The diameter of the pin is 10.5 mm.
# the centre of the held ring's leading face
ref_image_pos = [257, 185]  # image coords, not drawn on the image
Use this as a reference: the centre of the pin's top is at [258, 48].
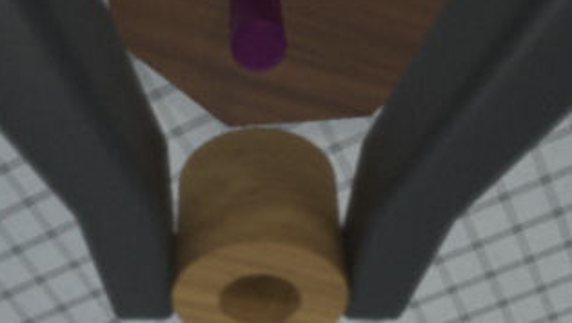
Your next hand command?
Tilt the held ring's rear end 14° nearer to the camera, pivoting on its leading end. Move the held ring 1.9 mm to the right and 1.8 mm nearer to the camera. Then guide it straight on.
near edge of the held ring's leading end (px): [251, 125]
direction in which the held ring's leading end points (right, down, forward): [0.01, -0.76, 0.64]
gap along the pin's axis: 47.4 mm
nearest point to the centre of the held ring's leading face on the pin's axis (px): [269, 174]
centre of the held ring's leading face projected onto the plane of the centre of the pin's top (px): [249, 58]
